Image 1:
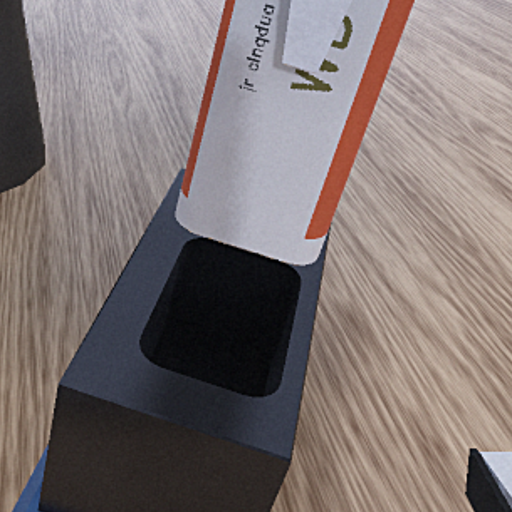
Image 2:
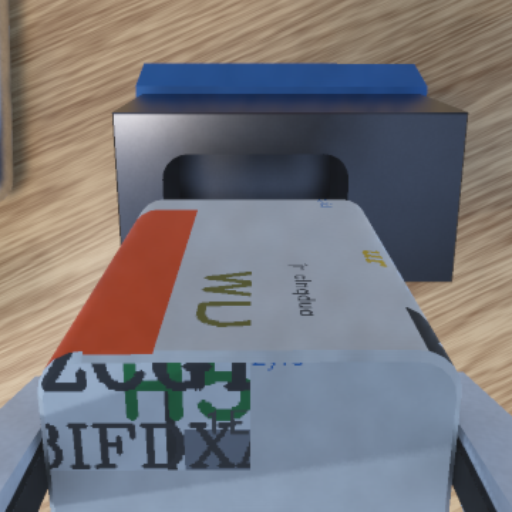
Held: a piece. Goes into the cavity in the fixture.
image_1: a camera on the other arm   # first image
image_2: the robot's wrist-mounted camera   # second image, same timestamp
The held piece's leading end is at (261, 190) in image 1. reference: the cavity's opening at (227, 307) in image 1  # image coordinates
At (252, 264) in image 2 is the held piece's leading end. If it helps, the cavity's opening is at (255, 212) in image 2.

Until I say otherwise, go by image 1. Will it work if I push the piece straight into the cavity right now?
Yes. It's lined up and straight, so slide it straight in.
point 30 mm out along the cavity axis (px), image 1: (259, 204)
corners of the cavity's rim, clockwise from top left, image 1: (189, 231), (304, 268), (276, 406), (130, 357)
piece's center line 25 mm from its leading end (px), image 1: (293, 85)
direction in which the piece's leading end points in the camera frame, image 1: [-0.23, 0.83, 0.52]
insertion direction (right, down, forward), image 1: [-0.23, 0.83, 0.51]
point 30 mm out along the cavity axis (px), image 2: (257, 257)
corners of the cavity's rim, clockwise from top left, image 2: (161, 154), (349, 153), (344, 266), (166, 267)
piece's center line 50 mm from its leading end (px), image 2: (250, 442)
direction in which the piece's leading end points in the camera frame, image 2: [-0.01, -0.24, 0.97]
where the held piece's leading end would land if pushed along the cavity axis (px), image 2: (252, 210)
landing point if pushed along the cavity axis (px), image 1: (225, 309)
